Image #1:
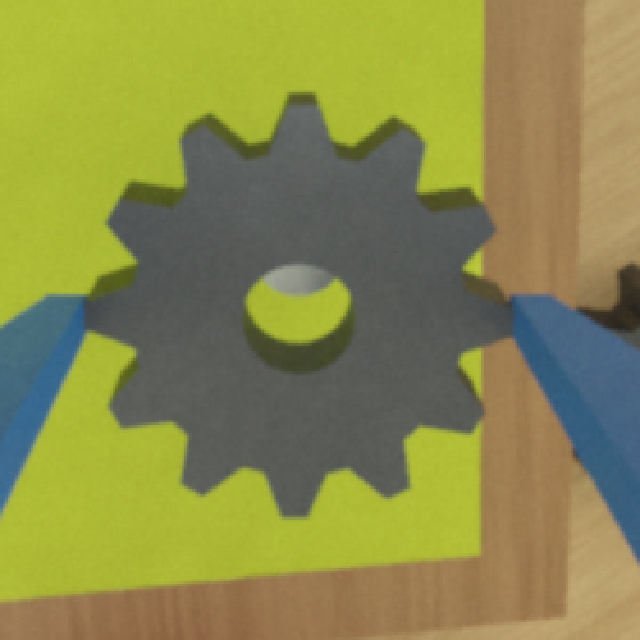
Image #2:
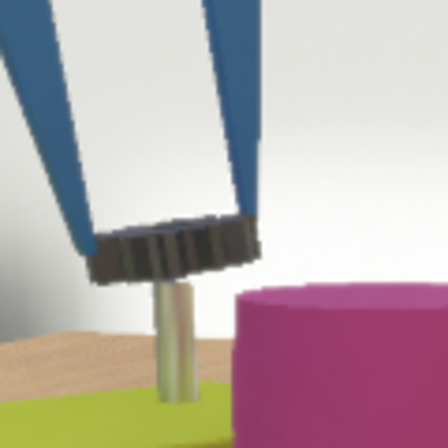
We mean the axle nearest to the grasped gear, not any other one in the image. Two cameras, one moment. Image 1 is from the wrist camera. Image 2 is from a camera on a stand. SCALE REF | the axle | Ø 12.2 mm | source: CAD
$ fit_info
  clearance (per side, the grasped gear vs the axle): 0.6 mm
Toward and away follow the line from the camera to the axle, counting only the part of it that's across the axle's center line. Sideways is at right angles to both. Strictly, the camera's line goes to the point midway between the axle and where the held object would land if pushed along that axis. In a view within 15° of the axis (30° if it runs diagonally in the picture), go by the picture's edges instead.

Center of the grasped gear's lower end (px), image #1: [297, 292]
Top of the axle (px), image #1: [300, 251]
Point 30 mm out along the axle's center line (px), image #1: [336, 329]
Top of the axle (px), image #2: [172, 281]
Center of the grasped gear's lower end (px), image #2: [176, 270]
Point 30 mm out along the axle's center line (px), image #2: [166, 173]
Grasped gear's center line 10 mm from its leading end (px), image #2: [170, 235]
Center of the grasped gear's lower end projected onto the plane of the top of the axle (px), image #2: [177, 282]
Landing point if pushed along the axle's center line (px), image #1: [294, 284]
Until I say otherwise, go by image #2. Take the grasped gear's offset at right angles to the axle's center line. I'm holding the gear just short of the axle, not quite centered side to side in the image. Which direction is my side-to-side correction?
Leftward.
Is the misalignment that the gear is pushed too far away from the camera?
No
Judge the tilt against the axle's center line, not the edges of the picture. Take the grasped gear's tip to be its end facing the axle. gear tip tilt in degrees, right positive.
7
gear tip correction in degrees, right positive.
-7
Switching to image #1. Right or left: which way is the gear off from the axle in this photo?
It's off to the left.
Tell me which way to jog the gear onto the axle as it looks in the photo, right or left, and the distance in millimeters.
Right, 2.5 millimeters
